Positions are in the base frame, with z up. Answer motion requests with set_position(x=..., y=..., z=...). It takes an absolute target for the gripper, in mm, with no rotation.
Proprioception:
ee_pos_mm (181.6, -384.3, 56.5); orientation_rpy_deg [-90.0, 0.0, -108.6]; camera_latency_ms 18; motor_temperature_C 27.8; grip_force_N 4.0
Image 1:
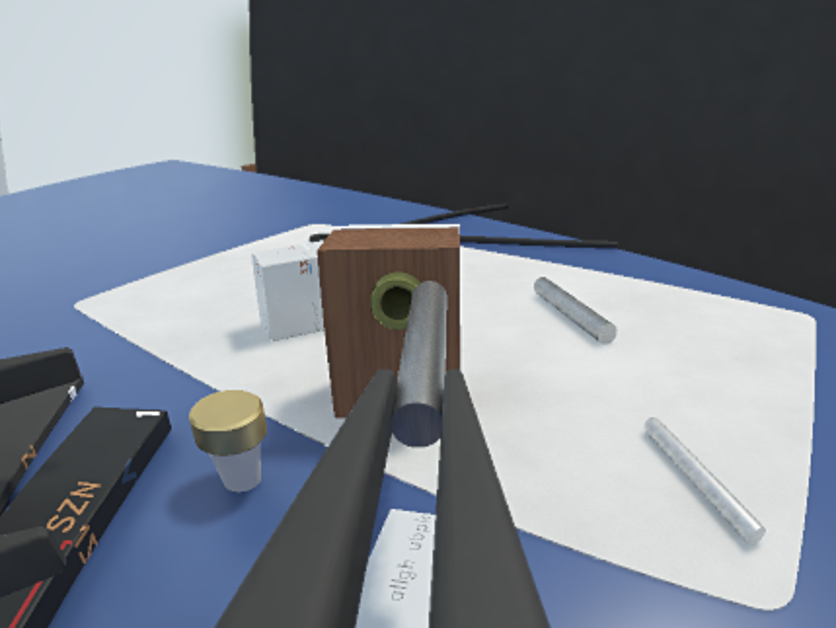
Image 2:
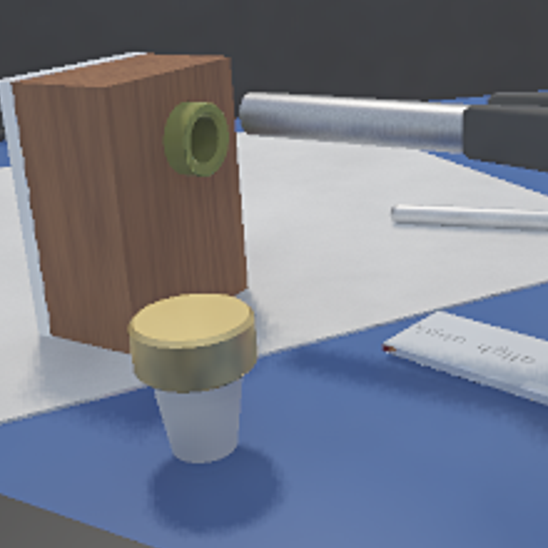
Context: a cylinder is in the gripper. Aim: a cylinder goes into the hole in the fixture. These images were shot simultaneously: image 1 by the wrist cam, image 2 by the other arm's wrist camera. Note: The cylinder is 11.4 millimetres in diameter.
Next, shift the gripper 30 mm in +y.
set_position(x=181.6, y=-354.3, z=56.5)
